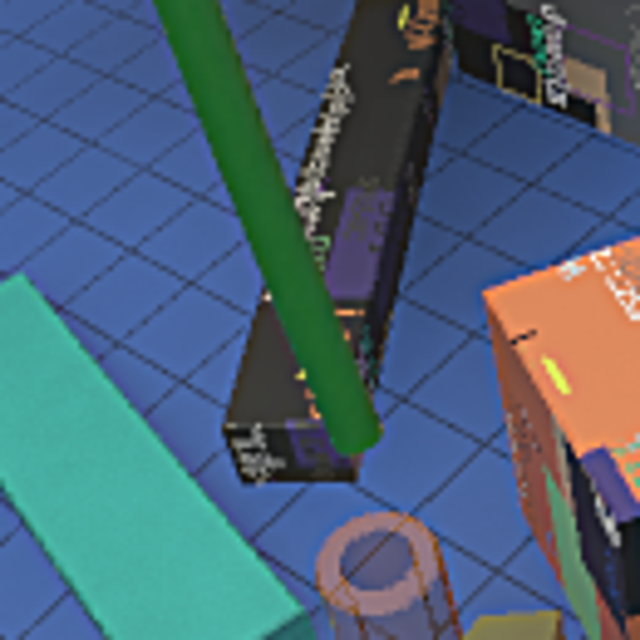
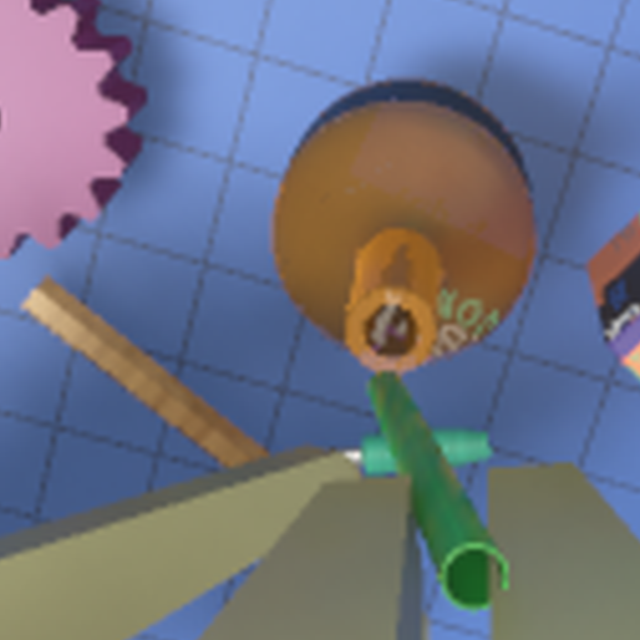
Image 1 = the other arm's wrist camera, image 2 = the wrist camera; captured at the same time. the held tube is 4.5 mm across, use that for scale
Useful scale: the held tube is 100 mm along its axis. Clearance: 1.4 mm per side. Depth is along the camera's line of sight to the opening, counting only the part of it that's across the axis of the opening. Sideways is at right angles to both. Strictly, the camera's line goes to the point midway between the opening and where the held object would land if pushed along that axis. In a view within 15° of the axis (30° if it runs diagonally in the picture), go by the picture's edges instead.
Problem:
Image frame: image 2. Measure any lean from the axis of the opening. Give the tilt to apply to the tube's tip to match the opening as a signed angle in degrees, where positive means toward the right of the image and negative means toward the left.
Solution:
+4°
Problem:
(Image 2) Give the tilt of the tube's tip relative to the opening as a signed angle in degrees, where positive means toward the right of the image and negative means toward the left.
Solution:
-4°
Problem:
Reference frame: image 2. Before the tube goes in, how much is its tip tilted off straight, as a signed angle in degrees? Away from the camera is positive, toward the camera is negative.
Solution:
+13°
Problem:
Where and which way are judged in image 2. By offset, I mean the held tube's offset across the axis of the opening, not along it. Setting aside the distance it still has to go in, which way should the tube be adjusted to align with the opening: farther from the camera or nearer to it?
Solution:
Nearer
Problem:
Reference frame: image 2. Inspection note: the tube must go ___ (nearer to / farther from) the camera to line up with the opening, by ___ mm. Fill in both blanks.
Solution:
Nearer to, 2 mm
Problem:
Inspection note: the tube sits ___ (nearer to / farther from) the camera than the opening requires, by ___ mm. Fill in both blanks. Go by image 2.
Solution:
Farther from, 2 mm
